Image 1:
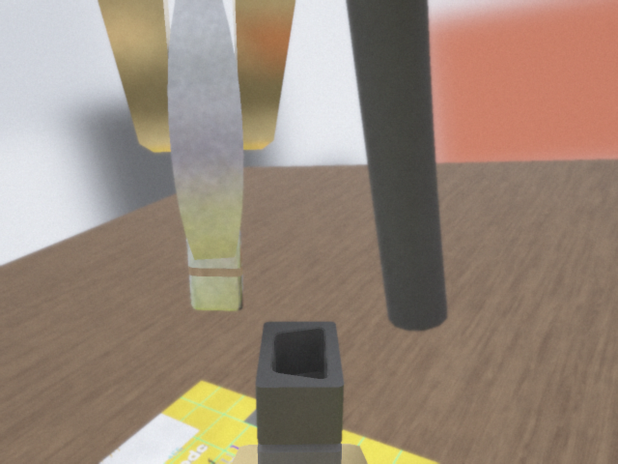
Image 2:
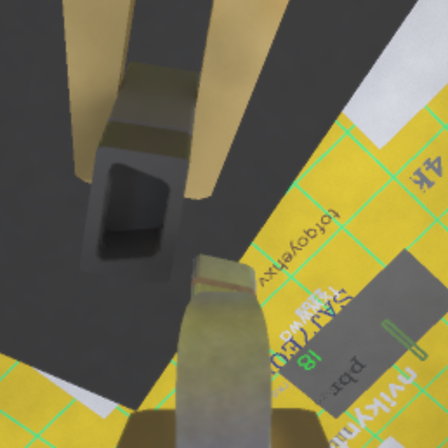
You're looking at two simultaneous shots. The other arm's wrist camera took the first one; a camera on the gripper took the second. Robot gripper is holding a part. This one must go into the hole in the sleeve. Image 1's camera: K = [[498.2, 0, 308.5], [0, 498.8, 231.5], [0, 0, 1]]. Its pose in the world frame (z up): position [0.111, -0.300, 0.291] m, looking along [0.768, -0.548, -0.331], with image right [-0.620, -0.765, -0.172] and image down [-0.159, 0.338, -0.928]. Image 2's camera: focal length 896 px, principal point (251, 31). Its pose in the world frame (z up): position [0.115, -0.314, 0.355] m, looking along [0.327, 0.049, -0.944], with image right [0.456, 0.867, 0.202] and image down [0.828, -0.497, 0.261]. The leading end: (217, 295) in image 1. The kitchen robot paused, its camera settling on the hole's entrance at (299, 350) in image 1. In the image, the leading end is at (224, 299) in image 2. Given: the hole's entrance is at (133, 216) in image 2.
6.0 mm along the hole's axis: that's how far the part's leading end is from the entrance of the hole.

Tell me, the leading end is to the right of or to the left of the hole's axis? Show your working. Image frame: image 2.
Leading end at (224, 299), hole at (133, 216)
Gap along the axis ≈ 6.0 mm
Pushed straight in, it lands at (224, 274)
Its miss has a component of 96.5 px to the right
Scale that way ≈ 7.85 px/mm
Offset = 96.5 / 7.85 = 12.3 mm
So: right
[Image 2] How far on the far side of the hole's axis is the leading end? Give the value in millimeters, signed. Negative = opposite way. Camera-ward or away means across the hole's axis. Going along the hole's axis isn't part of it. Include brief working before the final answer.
Image 2: leading end at (224, 299), hole at (133, 216)
Image 1: leading end at (217, 295), hole at (299, 350)
Let g be the gap along the axis, d the offset away from image 2's camera, and s the offset to the right in image 2
s ≈ 12.3 mm
In image 2 it looks 7.6 mm out along the axis: 0.45 g + 0.89 d - 0.1 s = 7.6
In image 1 it looks 8.4 mm out along the axis: 0.85 g + 0.53 d - 0.03 s = 8.4
Solving: g = 6.0 mm, d = 6.9 mm
So: 6.9
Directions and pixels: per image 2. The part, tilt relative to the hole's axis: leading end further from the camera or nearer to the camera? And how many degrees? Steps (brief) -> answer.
Leading end at (224, 299)
20 mm back along its center line: (223, 415)
If it were straight, that would be at (223, 407)
The difference has a component of 8.7 px further from the camera
At about 8.55 px/mm, that's 8.7 / 8.55 = 1.0 mm
Its rear end leans asin(1.0 / 20) = 3° that way, so its leading end points nearer to the camera
So: nearer, 3 deg
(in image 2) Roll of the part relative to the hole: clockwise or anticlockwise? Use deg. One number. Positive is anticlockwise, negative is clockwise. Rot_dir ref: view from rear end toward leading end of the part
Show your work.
Across its leading end, its midline runs from (195, 299) to (253, 299)
Matched to the hole, that would run from (195, 295) to (252, 303)
So it's rolled about 9° anticlockwise
So: 9
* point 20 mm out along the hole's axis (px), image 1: (299, 220)
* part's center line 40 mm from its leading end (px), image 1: (201, 14)
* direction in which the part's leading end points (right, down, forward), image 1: [0.01, 0.96, 0.27]
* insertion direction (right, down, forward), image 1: [-0.01, 0.95, 0.32]
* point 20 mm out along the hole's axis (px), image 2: (114, 302)
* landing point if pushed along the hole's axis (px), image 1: (219, 329)
